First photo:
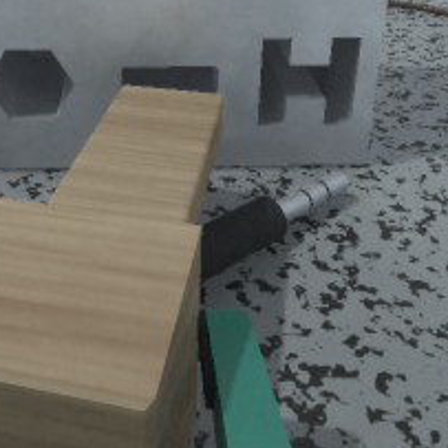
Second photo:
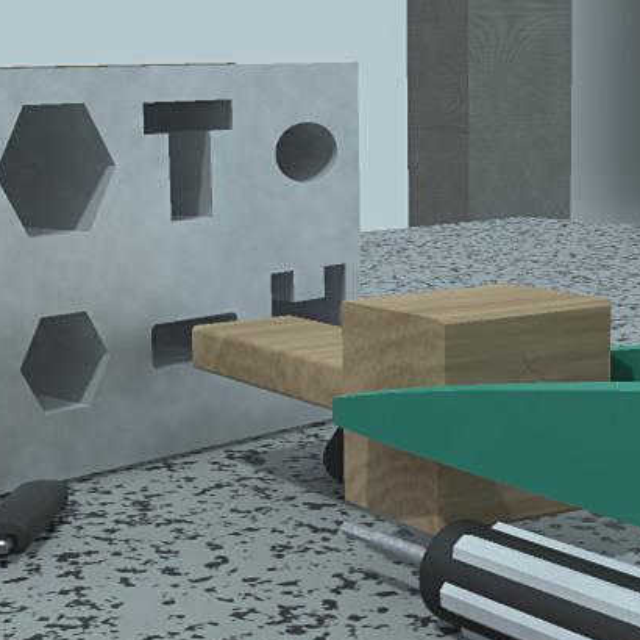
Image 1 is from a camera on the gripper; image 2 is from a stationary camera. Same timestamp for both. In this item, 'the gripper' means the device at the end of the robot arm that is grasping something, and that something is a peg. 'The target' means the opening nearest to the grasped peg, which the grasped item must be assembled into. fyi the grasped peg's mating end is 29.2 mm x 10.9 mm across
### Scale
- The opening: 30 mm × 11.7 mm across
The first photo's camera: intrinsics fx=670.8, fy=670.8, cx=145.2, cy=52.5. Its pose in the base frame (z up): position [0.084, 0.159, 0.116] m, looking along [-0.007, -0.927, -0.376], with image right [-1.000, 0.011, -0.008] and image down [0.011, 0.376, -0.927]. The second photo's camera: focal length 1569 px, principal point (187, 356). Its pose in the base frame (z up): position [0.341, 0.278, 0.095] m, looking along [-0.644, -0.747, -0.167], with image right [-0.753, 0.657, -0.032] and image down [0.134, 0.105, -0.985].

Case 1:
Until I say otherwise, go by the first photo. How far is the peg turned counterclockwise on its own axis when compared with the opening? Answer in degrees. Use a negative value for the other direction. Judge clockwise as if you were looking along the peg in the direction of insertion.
0
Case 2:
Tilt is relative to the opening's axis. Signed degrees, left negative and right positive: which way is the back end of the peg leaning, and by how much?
-14°
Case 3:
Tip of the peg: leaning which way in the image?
Right
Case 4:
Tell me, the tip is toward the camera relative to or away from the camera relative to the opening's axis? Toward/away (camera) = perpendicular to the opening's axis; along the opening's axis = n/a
Toward
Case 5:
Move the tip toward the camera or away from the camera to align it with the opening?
Away
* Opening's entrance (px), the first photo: (169, 84)
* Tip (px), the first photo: (172, 107)
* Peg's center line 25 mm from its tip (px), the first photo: (152, 152)
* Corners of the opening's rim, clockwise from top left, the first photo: (119, 67), (219, 66), (218, 101), (120, 102)
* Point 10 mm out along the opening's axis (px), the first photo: (171, 98)
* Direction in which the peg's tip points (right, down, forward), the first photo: [0.24, -0.37, 0.90]
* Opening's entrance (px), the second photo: (195, 340)
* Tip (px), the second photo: (243, 341)
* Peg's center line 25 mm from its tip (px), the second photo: (294, 355)
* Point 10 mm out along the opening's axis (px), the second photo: (221, 344)
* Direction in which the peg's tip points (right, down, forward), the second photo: [-0.45, -0.13, 0.88]
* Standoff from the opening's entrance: 18.3 mm
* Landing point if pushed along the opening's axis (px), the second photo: (195, 334)
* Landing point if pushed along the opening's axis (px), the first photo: (169, 80)
